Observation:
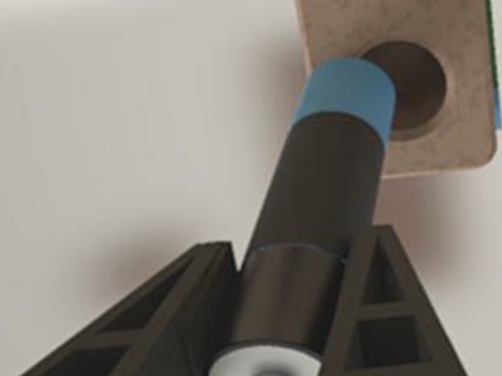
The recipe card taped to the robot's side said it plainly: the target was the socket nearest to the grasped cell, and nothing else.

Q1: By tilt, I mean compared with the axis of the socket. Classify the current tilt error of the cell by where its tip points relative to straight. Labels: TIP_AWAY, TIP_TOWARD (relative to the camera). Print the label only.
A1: TIP_TOWARD

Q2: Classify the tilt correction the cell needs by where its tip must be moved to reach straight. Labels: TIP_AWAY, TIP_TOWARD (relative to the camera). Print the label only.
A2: TIP_AWAY

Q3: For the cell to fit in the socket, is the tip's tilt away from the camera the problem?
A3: No

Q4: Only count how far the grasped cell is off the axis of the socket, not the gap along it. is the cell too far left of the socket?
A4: yes

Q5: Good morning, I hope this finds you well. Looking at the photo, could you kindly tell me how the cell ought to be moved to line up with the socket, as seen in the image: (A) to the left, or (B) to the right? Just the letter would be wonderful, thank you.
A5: B
